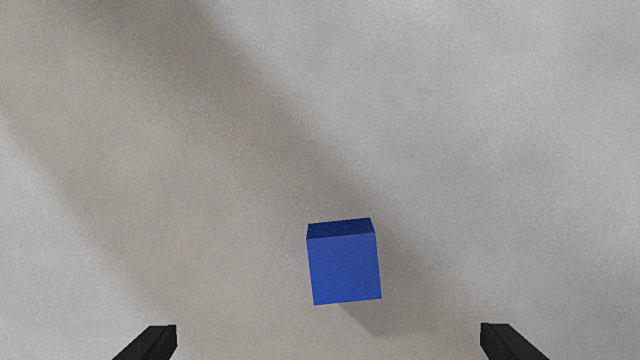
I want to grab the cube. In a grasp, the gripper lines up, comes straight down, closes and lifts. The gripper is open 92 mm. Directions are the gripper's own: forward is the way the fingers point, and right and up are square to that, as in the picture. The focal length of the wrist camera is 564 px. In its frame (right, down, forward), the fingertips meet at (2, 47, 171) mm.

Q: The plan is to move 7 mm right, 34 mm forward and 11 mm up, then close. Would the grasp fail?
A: No
